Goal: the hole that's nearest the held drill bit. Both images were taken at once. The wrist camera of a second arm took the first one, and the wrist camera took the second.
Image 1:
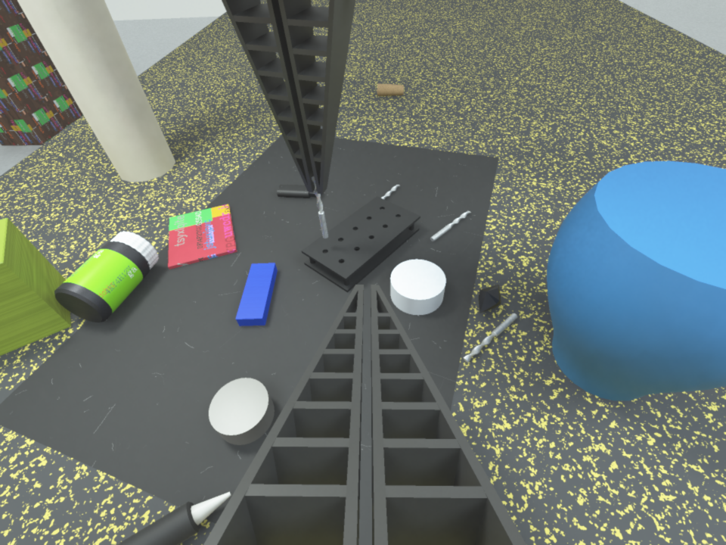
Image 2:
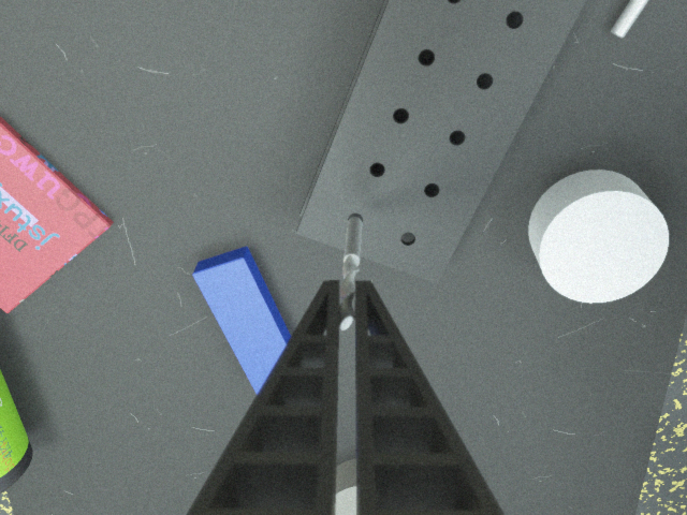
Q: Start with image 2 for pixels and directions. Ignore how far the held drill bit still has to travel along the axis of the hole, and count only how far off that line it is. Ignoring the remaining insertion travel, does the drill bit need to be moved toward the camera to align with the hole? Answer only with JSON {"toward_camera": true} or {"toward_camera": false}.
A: {"toward_camera": false}
